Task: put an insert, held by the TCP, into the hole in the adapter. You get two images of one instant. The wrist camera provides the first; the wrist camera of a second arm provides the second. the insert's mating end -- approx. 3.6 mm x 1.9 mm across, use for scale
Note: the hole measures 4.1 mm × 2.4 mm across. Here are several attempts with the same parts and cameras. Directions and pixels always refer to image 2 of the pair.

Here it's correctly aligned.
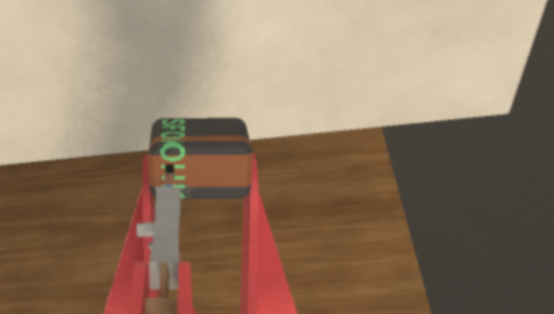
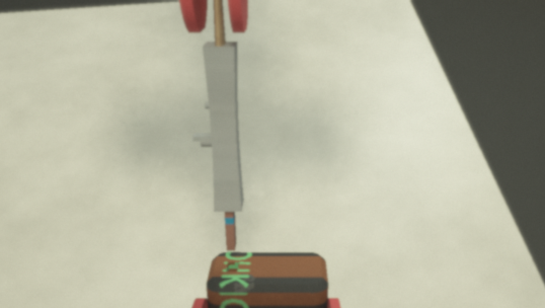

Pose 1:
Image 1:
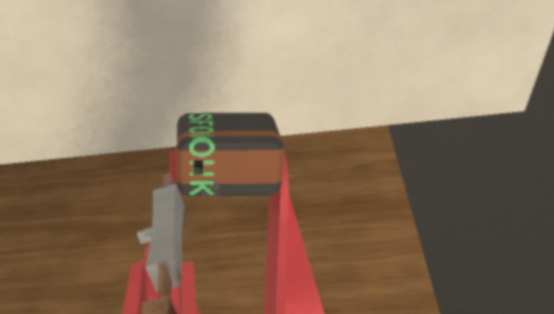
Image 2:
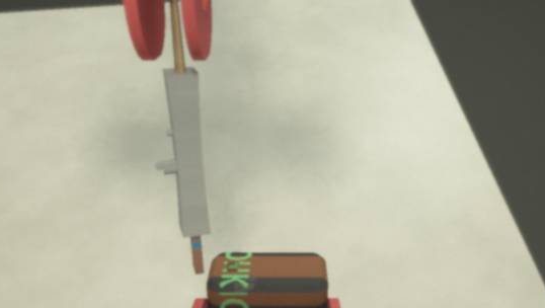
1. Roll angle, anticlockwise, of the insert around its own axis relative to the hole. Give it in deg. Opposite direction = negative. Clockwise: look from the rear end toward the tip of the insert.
17.9
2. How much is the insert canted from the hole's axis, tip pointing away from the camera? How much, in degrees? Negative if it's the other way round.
0.0
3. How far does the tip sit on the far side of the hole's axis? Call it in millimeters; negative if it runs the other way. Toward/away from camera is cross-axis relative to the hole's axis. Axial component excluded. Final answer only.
-1.8
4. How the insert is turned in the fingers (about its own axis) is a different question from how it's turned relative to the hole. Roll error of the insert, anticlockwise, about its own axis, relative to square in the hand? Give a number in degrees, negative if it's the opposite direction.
17.9
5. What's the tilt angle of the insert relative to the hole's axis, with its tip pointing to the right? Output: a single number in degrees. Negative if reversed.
0.1
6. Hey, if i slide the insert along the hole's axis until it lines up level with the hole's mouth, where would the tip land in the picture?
(198, 273)
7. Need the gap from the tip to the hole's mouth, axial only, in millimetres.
0.8
